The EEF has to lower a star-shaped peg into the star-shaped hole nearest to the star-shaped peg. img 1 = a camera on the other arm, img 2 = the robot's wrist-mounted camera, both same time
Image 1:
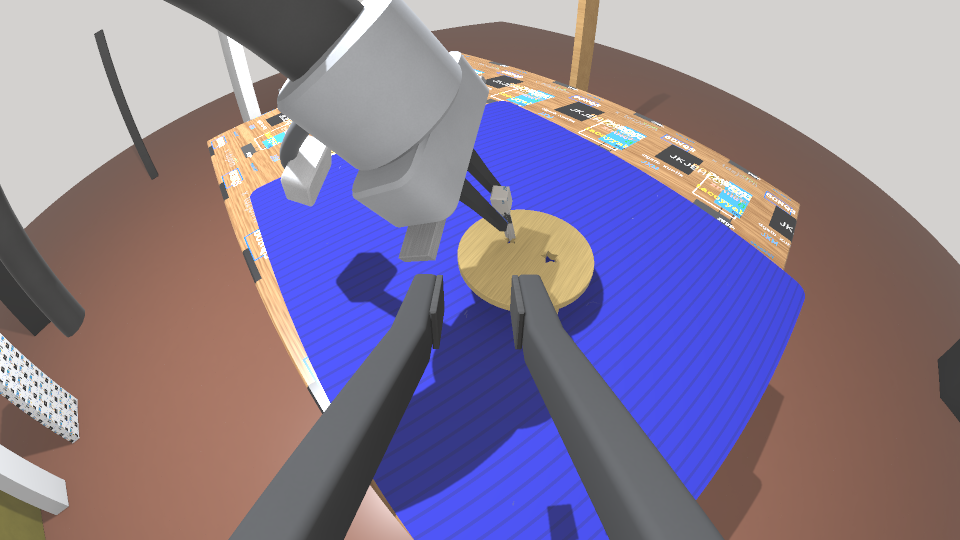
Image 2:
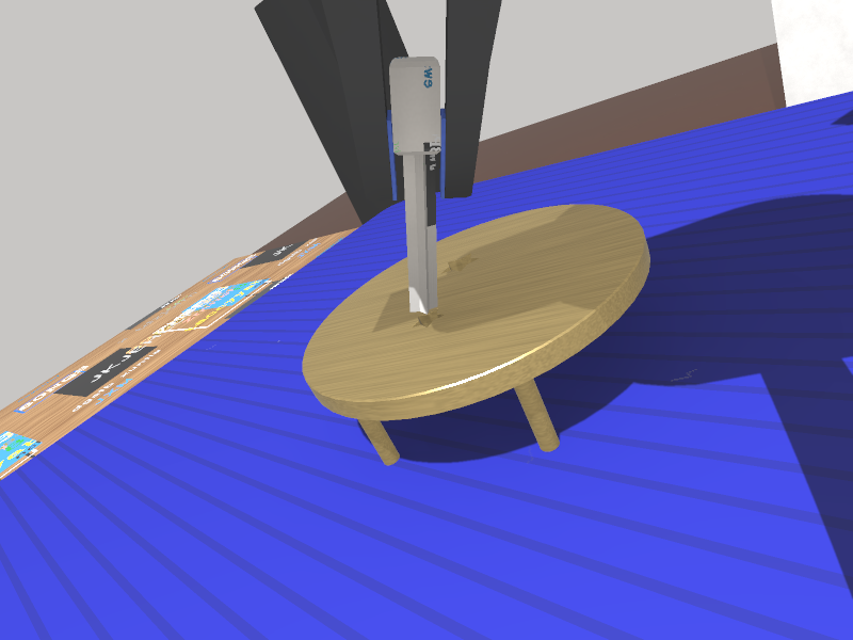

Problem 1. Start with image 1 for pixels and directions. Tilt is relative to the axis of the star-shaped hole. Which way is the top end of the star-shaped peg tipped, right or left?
It's tipped left.

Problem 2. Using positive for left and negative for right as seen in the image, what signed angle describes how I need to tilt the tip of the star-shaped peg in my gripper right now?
9°

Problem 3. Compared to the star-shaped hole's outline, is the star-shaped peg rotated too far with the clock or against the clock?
against

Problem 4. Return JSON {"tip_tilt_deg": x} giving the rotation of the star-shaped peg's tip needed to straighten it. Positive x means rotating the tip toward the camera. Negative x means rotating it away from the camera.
{"tip_tilt_deg": 22}

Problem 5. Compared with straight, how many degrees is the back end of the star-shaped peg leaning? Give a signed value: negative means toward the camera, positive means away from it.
-22°

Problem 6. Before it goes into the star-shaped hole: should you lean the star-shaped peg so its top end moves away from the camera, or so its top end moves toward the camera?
away
